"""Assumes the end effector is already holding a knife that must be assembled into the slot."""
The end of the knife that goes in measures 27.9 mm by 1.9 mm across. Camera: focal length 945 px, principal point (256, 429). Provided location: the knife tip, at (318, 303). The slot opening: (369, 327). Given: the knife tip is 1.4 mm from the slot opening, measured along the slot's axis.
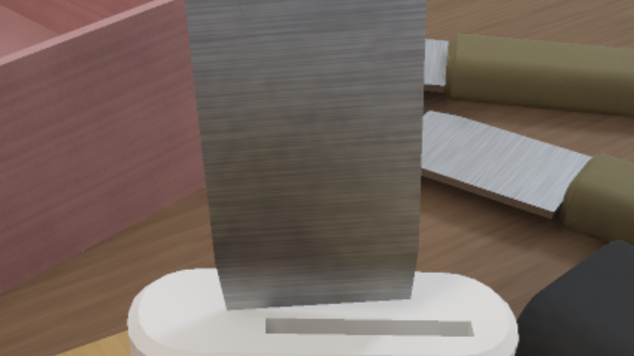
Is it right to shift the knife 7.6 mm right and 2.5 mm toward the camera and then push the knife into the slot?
Not yet. Swing the knife's upper end 6 degrees right and 7 degrees toward the camera, pivoting on its bottom. Then make that move, and push it straight in.
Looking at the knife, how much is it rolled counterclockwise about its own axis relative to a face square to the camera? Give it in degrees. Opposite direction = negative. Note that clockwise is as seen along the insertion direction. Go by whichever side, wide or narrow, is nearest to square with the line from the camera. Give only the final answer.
+1
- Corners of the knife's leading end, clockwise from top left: (228, 307), (408, 295), (409, 299), (227, 310)
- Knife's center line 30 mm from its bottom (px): (309, 92)
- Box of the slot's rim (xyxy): [265, 317, 474, 336]
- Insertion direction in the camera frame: [-0.02, 0.69, 0.72]
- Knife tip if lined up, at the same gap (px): (370, 319)
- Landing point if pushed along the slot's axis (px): (317, 311)
